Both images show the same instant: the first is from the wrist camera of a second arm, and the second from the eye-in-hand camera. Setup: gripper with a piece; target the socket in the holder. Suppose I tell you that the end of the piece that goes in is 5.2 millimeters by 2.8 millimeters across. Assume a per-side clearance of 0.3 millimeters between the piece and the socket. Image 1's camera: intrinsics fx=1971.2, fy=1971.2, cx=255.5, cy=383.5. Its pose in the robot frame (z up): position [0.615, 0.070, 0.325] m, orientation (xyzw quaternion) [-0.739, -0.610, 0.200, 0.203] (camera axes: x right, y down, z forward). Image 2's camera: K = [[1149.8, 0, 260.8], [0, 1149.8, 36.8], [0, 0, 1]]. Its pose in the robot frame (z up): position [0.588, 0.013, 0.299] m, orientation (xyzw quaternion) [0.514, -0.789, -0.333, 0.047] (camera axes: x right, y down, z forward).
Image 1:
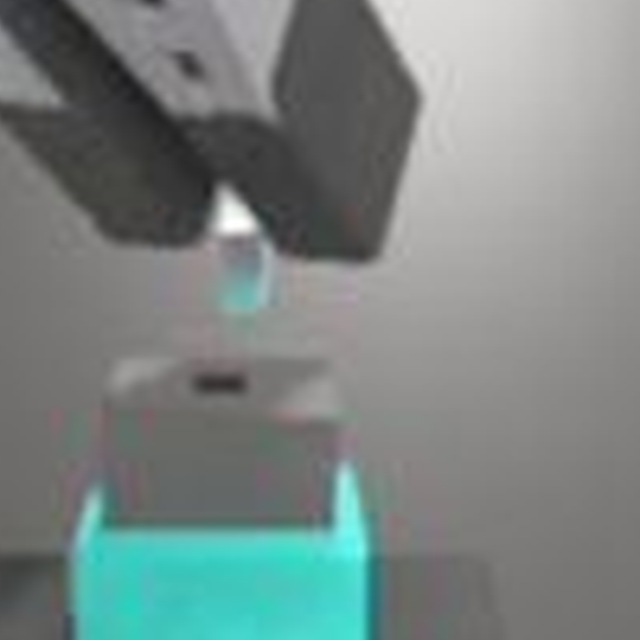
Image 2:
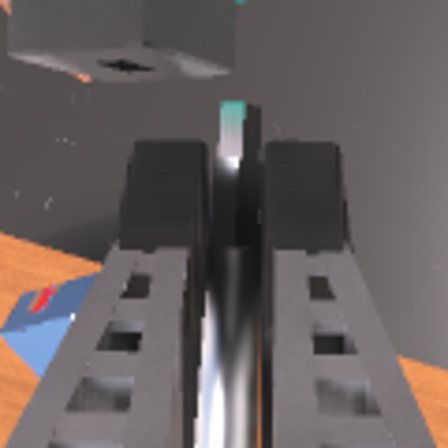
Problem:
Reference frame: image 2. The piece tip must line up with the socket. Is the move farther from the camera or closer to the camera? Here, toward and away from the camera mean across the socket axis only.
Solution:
Closer

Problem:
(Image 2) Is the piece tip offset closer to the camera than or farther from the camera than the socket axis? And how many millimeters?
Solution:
Farther, 23 mm

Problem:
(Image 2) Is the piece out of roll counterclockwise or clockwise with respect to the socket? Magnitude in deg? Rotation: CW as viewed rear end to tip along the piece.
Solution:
Unclear from this view: somewhere between 16 deg clockwise and 18 deg counterclockwise. I'd look again from closer, or from another side.

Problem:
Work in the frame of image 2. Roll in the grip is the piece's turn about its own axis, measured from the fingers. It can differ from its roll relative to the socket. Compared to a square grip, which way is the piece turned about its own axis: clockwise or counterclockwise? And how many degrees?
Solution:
Hard to tell from this view: somewhere between 18 deg counterclockwise and 51 deg counterclockwise. A closer look or another angle would help.

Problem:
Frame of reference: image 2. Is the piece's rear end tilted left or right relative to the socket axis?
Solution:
Left

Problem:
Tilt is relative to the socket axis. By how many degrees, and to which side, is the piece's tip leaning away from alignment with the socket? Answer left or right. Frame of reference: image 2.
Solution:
2 degrees, right
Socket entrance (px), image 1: (221,383)
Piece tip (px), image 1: (243,305)
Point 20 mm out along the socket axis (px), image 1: (220,64)
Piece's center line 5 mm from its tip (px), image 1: (246,240)
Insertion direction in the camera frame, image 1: [0.00, 0.98, 0.22]
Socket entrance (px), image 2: (125,66)
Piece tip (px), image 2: (242,104)
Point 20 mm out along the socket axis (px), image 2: (119,287)
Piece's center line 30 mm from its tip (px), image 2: (228,379)
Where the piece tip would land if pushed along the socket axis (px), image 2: (242,102)
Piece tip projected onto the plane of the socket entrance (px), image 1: (243,308)

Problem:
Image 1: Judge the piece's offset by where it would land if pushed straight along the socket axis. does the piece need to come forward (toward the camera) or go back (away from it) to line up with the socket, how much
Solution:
forward, 26 mm
